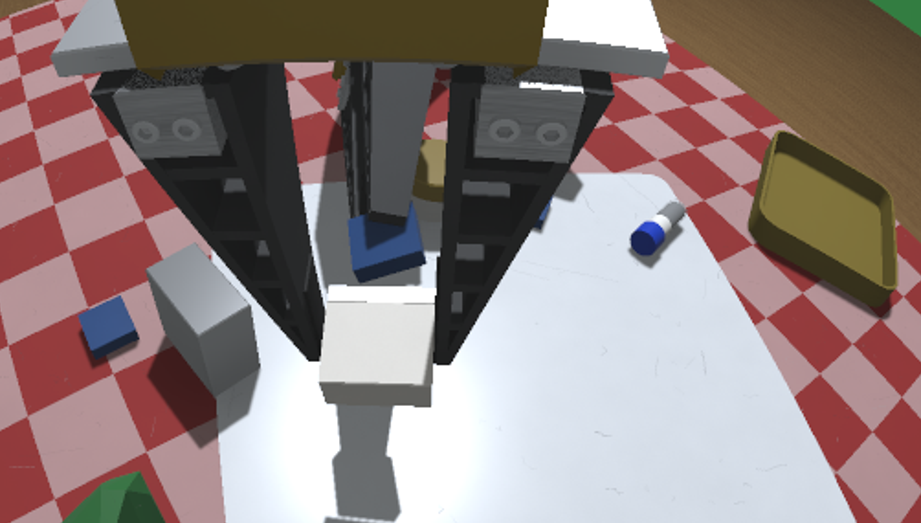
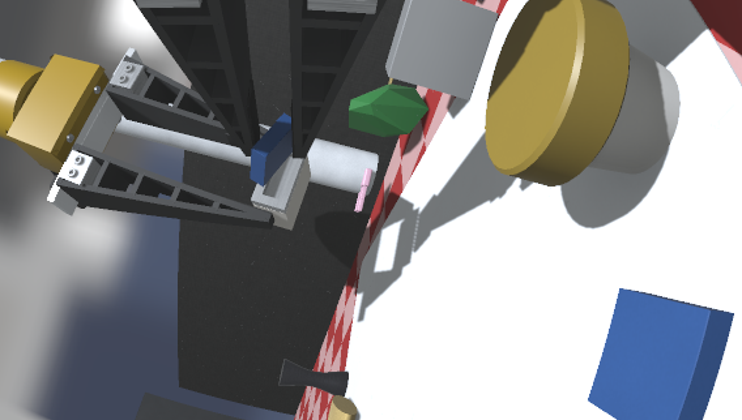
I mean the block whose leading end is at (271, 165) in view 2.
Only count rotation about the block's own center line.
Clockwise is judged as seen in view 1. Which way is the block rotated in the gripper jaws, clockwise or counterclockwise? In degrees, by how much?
30 degrees counterclockwise
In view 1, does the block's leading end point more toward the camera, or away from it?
Toward
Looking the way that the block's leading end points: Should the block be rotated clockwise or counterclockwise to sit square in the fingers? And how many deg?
30 degrees counterclockwise
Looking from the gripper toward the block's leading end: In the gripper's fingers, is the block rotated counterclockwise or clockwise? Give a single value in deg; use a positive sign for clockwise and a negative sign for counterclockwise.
30
